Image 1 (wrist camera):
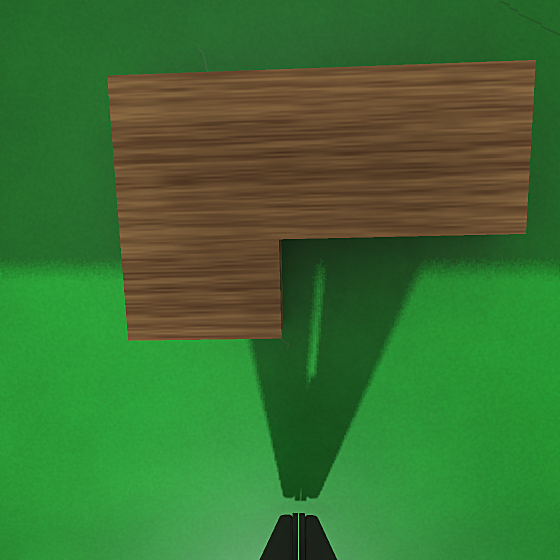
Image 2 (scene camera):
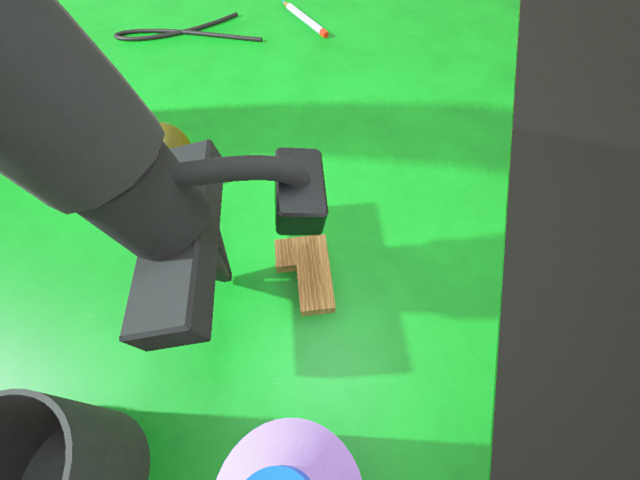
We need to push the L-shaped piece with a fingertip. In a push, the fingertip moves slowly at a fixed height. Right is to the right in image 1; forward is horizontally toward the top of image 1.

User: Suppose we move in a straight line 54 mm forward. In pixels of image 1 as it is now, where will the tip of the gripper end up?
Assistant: [299, 269]

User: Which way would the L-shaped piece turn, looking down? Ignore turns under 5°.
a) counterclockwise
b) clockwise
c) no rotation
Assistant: c

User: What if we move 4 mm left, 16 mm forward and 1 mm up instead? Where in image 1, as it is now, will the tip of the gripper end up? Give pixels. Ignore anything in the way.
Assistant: [280, 457]
